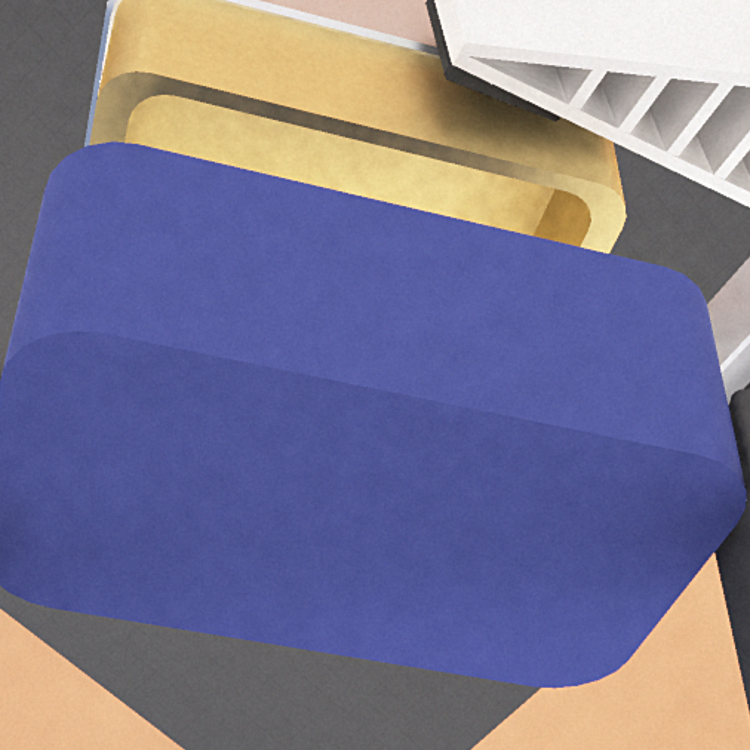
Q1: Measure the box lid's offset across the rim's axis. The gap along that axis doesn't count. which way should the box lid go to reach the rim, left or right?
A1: left
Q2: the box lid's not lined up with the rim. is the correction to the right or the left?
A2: to the left
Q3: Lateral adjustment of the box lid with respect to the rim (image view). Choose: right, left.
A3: Left
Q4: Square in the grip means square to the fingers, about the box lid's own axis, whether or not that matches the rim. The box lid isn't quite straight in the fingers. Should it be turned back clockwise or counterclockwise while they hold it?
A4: It should be turned back counterclockwise, 18 degrees.
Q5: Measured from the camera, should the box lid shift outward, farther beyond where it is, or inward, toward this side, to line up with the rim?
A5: Outward
